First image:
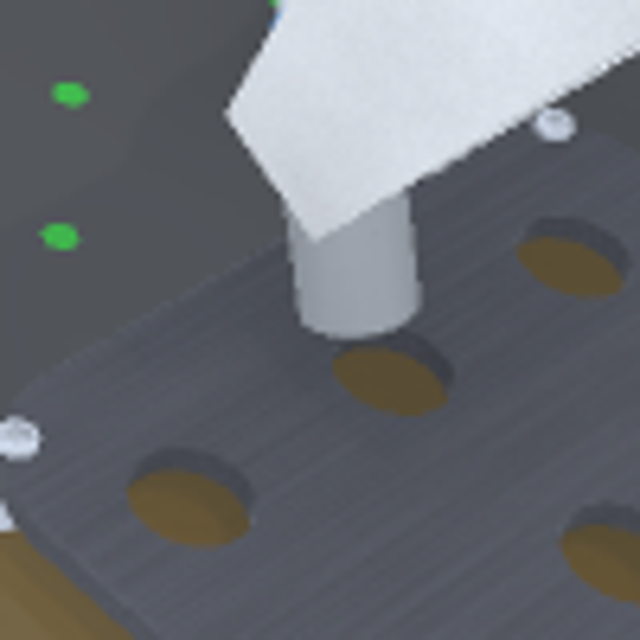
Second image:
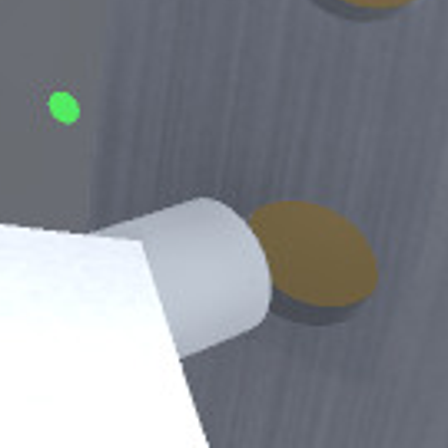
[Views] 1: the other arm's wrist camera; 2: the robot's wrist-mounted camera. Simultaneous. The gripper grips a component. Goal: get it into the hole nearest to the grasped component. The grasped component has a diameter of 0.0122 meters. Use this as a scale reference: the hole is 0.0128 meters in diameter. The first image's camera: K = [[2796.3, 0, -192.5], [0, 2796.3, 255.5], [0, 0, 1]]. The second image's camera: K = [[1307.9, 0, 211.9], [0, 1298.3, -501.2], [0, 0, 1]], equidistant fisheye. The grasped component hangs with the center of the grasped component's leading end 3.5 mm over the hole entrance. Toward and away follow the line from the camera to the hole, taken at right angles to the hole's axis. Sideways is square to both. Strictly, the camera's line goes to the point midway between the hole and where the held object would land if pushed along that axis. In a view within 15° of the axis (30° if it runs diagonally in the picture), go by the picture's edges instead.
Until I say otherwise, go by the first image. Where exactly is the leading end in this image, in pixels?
(360, 312)

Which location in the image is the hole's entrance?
(393, 369)

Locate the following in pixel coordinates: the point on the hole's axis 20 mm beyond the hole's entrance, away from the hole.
(443, 226)

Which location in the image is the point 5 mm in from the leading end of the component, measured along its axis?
(354, 268)

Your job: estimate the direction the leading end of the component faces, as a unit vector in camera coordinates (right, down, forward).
[0.19, 0.90, 0.40]

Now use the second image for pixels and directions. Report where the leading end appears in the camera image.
(224, 263)

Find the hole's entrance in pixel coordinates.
(303, 264)

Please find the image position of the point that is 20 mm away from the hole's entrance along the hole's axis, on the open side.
(204, 393)

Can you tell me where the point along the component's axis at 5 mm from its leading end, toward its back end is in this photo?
(176, 281)

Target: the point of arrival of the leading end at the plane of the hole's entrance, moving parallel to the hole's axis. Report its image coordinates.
(240, 244)

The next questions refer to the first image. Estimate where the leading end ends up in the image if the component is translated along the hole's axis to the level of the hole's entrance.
(352, 336)

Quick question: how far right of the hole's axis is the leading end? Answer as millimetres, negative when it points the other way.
-5

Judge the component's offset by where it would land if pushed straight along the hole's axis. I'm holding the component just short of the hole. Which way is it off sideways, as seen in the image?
Left.

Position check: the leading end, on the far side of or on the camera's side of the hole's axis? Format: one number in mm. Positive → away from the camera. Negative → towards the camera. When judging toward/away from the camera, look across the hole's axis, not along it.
3

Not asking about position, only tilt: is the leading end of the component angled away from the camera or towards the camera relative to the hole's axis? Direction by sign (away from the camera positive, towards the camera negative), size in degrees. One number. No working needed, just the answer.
-12

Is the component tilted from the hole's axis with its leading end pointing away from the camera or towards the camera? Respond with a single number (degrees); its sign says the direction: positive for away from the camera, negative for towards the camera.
-12

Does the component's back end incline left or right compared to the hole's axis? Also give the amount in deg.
22 deg left

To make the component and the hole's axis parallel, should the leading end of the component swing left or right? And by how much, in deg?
22 deg left
